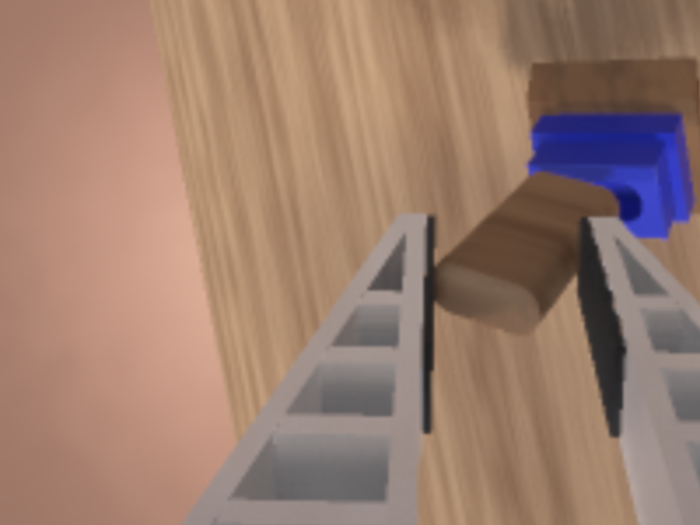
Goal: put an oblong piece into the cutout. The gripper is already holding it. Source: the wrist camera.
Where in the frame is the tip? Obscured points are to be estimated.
(571,197)
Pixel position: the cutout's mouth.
(595,201)
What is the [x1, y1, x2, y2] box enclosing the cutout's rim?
[549, 181, 642, 222]
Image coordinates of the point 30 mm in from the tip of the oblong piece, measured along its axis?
(501,277)
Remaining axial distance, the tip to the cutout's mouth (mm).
8.7 mm
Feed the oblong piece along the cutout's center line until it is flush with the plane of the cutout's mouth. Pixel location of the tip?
(584,173)
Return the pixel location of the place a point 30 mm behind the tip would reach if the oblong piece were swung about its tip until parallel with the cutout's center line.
(516,303)
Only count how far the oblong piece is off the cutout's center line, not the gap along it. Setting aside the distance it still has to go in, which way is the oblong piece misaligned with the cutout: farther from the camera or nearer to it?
Nearer
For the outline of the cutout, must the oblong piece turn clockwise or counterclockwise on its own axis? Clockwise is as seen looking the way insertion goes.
counterclockwise
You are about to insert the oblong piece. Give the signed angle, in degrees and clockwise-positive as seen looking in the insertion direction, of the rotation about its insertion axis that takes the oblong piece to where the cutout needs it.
-12°
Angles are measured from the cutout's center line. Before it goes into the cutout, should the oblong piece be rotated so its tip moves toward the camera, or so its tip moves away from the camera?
It should be rotated so its tip moves toward the camera.
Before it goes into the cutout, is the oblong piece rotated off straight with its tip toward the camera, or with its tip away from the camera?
It's rotated with its tip away from the camera.
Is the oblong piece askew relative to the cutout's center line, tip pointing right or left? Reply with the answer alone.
right
